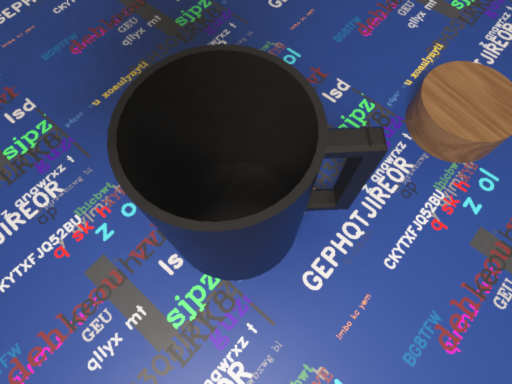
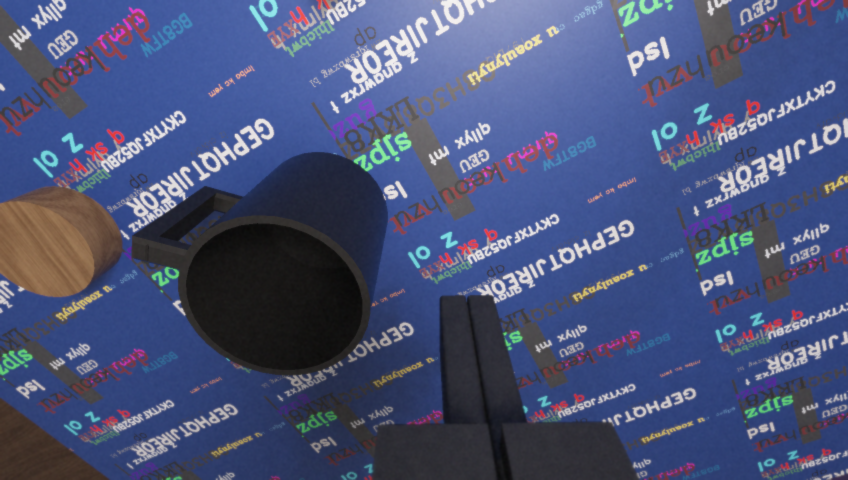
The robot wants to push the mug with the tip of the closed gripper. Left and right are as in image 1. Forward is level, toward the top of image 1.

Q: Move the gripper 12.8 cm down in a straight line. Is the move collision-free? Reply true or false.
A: true
